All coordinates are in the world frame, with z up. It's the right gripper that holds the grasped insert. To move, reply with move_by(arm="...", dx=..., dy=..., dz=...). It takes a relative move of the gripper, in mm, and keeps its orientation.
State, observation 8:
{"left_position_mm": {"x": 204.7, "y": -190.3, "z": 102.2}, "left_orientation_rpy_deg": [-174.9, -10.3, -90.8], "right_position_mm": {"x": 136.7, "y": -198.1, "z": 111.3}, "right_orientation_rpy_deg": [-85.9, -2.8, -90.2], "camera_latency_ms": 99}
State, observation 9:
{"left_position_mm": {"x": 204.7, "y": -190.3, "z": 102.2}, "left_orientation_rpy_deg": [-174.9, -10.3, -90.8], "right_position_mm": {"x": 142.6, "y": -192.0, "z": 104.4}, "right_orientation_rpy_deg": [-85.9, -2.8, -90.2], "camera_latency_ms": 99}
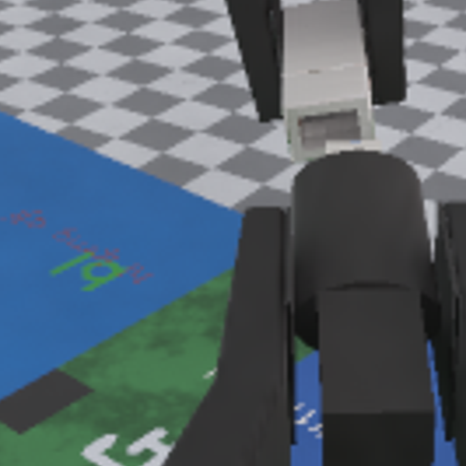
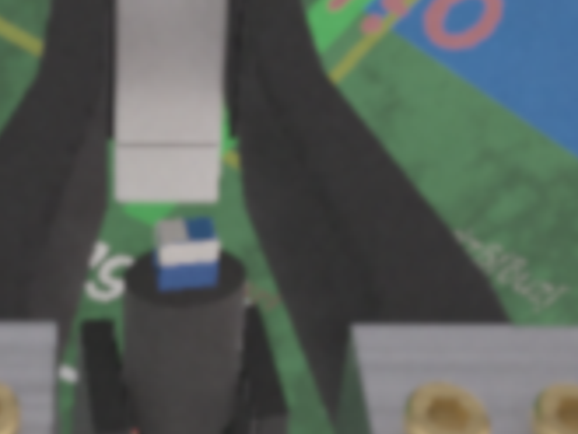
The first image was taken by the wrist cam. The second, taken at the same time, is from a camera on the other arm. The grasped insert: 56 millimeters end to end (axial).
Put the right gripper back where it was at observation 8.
move_by(arm="right", dx=-5.9, dy=-6.1, dz=6.9)
